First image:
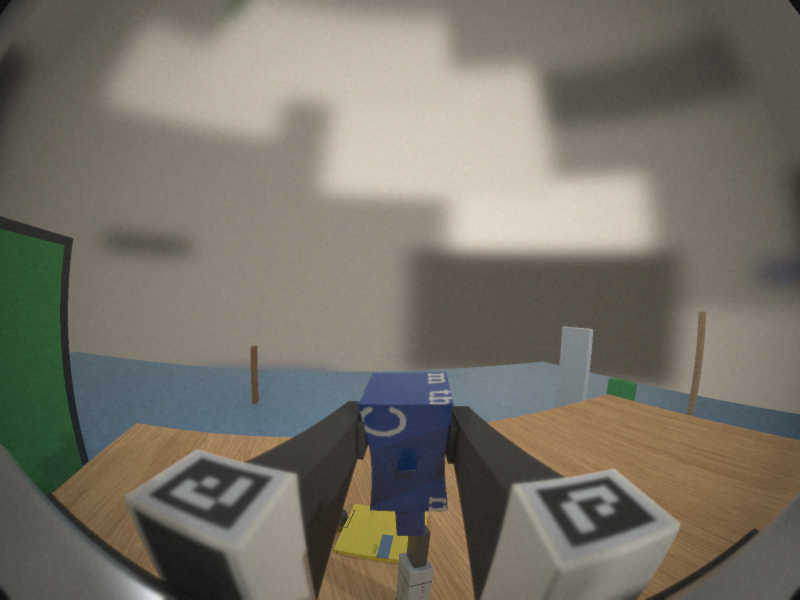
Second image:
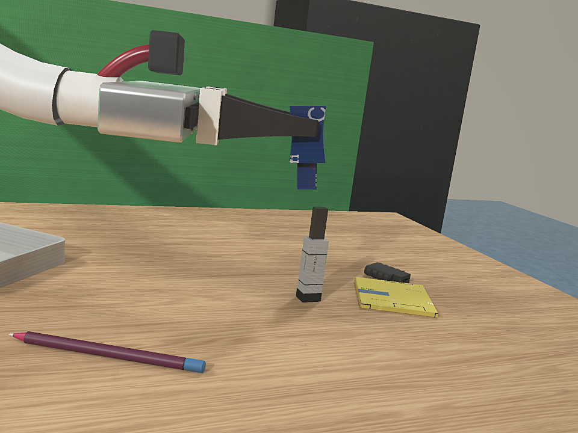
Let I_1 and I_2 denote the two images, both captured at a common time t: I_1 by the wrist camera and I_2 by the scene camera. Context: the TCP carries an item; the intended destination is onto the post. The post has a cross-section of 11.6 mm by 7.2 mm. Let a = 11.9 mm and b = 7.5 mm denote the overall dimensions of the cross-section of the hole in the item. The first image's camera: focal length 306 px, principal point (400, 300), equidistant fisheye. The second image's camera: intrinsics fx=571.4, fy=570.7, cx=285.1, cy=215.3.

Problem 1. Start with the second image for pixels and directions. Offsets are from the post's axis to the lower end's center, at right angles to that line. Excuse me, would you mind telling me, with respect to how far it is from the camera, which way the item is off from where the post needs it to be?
Too far from the camera

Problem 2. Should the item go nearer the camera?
Yes

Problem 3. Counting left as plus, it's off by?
14.3 mm

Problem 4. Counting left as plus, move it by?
-14.3 mm

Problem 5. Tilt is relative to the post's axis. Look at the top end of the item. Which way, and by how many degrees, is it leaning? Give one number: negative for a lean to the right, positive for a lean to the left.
+7.1°

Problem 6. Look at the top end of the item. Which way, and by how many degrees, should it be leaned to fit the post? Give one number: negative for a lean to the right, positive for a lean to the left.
-7.1°

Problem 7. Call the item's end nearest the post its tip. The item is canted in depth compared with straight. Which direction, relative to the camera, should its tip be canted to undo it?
Away from the camera

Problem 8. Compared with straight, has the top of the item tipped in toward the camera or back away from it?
It has tipped 3.2 degrees back away from the camera.
